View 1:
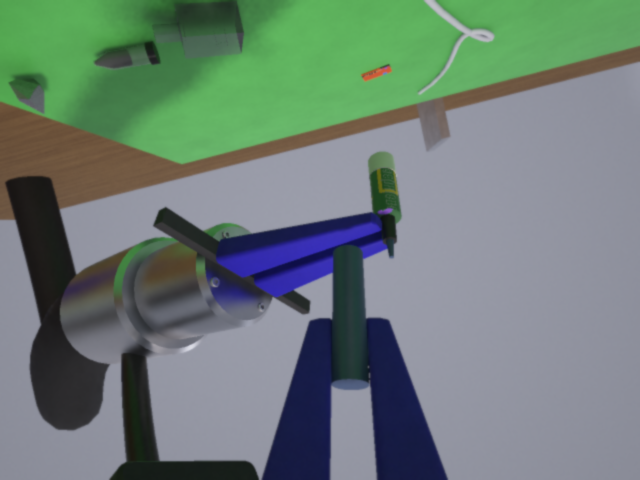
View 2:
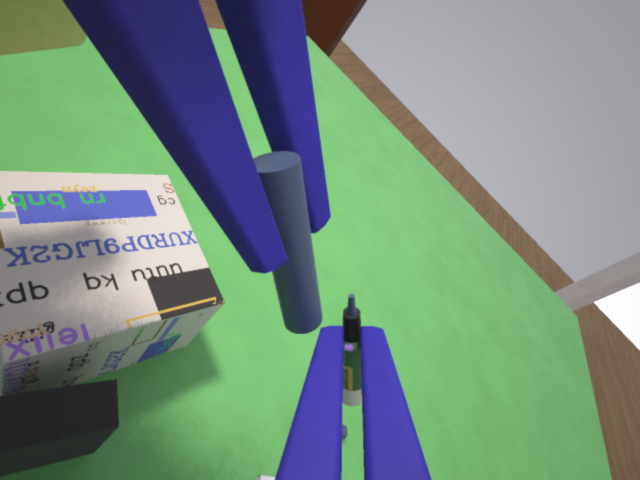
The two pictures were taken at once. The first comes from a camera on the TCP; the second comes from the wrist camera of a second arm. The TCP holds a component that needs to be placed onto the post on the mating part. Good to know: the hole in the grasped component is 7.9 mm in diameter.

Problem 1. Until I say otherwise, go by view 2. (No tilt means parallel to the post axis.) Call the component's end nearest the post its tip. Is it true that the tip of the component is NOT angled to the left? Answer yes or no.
yes

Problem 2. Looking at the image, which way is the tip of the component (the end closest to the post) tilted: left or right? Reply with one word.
right

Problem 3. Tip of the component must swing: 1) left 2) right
1

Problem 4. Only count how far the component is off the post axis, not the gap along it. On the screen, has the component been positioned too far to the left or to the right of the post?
It has been positioned too far to the left.

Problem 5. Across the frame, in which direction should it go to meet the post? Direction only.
right

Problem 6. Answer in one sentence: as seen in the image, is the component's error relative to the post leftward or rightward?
Its error is leftward.

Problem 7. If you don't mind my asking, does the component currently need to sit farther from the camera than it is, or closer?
farther
